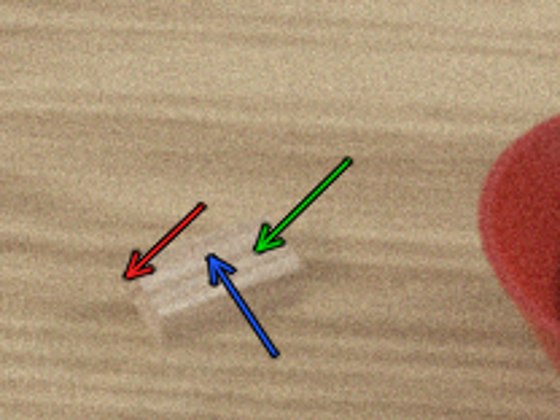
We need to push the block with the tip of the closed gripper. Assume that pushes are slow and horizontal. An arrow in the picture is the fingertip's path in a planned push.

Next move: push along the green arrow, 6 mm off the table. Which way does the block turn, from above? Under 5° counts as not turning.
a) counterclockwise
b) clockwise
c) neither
c
